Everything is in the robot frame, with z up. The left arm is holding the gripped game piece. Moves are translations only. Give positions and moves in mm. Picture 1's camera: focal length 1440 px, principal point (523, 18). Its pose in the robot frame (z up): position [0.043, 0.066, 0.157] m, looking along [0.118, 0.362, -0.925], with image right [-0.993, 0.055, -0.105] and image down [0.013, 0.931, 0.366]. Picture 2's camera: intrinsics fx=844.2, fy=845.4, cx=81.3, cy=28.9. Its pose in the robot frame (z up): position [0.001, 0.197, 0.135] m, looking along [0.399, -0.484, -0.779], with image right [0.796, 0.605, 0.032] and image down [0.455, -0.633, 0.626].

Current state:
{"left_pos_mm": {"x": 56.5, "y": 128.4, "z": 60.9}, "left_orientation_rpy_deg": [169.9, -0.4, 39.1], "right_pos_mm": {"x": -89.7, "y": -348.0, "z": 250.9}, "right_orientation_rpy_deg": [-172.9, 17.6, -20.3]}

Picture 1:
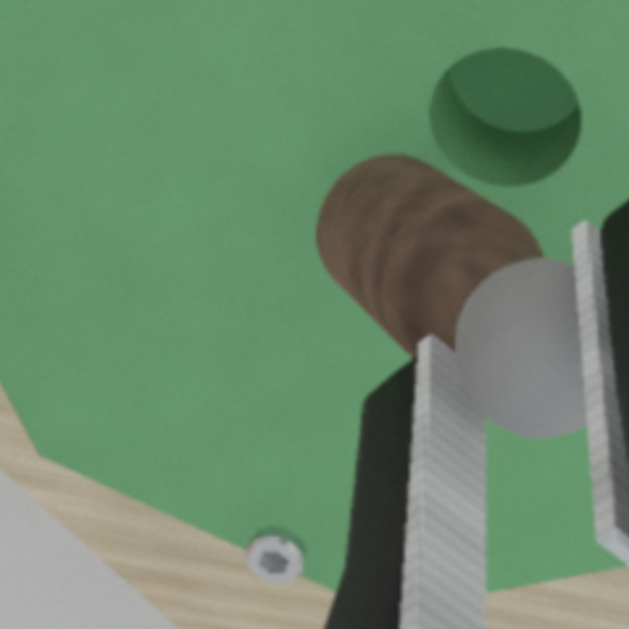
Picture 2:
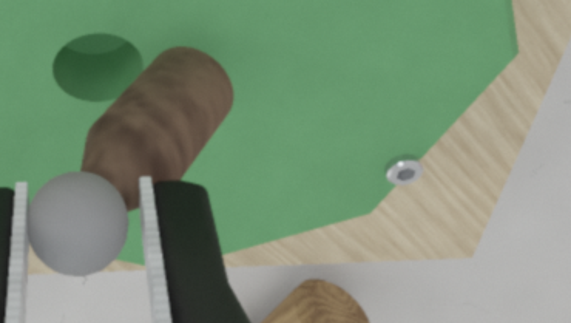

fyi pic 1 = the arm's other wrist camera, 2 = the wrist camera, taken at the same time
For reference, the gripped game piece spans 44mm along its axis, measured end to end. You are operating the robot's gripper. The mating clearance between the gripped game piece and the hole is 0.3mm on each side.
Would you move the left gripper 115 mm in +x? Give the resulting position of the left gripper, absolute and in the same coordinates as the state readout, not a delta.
{"x": 171.5, "y": 128.4, "z": 60.9}

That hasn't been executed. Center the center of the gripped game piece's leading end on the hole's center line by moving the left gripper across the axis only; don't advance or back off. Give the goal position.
{"x": 44.7, "y": 119.1, "z": 60.9}

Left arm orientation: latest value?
[169.9, -0.4, 39.1]
